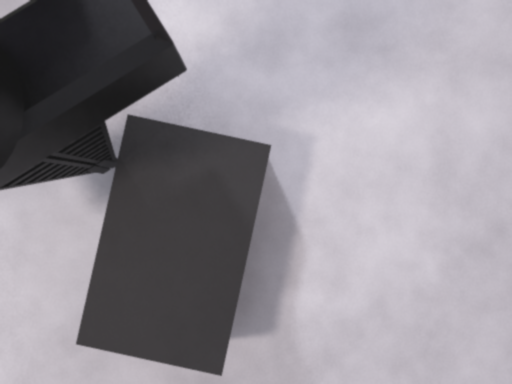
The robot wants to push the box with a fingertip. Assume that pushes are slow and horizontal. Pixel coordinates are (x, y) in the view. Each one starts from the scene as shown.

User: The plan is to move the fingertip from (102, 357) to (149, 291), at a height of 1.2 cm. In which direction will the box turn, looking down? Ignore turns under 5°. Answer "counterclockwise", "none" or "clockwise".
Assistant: none

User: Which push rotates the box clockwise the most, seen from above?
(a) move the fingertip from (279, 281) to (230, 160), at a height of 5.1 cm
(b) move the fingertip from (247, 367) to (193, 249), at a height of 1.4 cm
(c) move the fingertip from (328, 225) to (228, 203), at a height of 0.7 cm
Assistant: (b)
